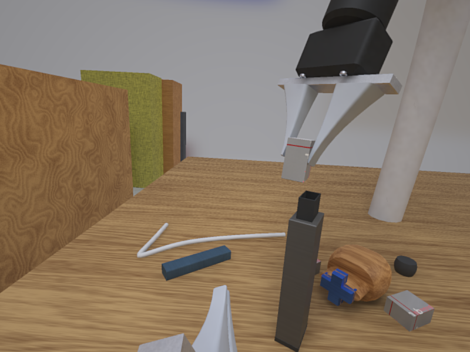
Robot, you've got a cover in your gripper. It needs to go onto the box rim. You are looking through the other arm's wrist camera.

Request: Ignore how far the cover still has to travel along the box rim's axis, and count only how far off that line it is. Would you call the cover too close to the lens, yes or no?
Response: No
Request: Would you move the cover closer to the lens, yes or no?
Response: Yes
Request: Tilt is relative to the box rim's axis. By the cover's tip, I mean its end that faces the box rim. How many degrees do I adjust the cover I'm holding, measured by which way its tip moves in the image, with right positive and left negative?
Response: 3°
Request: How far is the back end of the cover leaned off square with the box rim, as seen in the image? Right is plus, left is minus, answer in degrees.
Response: 3°
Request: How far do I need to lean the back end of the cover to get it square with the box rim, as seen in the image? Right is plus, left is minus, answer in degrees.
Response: -3°
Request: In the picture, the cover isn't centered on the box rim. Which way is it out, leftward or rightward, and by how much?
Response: Leftward, 12 mm
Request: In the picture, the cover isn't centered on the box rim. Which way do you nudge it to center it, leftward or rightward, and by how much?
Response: Rightward, 12 mm
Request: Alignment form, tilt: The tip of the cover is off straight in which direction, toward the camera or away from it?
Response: The tip is off straight by 4° toward the camera.
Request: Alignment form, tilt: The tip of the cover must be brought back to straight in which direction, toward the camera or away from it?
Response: The tip must be brought back 4° away from the camera.
